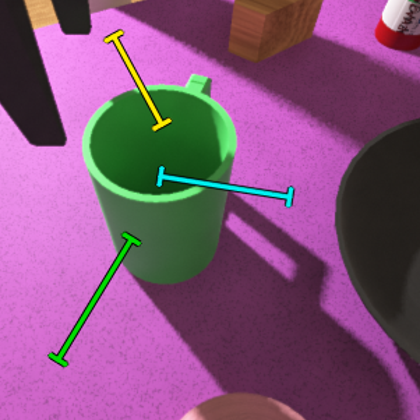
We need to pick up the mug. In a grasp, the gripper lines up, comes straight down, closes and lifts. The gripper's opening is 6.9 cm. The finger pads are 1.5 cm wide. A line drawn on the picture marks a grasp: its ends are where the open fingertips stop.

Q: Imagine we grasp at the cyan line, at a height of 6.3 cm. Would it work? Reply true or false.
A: true
